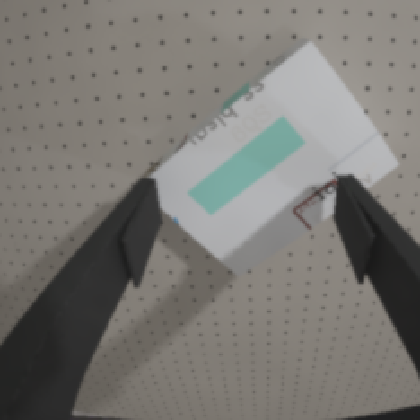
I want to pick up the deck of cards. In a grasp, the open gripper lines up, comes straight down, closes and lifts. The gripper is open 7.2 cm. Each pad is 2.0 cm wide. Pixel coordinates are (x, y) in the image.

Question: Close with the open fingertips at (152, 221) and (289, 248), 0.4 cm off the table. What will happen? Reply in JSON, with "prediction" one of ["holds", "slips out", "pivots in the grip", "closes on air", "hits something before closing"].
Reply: {"prediction": "slips out"}
